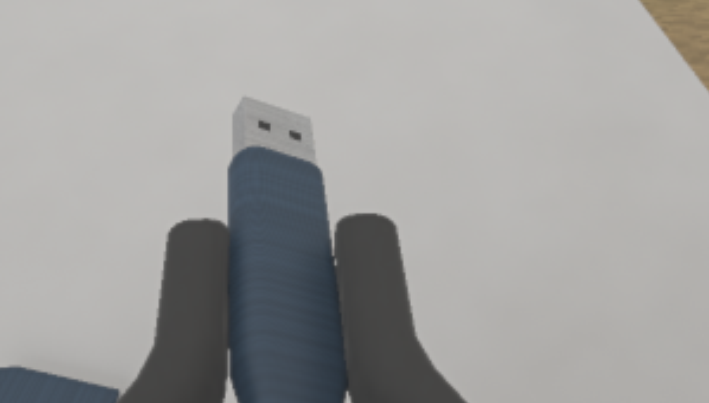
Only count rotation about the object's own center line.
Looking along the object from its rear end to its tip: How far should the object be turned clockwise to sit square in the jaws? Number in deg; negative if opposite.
-27
